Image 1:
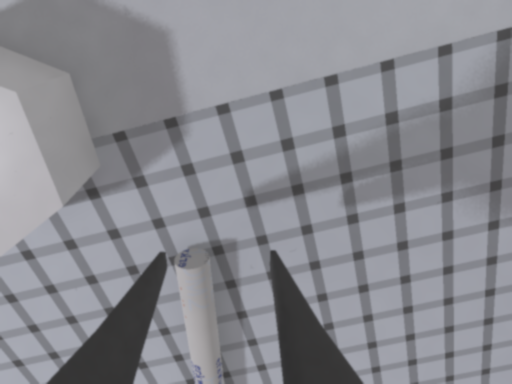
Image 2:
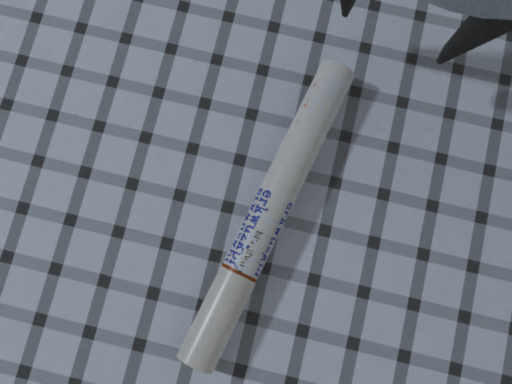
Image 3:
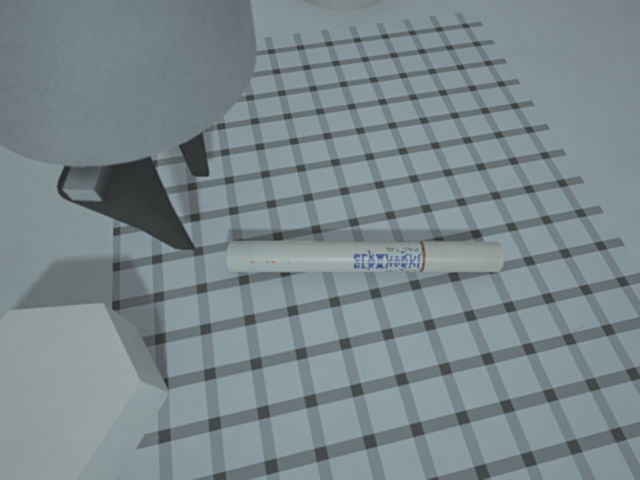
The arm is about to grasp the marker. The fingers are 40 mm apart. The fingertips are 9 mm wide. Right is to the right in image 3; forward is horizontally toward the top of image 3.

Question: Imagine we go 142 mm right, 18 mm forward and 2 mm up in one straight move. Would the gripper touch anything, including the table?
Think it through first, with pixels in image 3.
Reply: Path of the gripper's tip: [193, 210] to [477, 181]
Height above the table: 30 mm to 32 mm
Nothing is in the way.
Answer: No
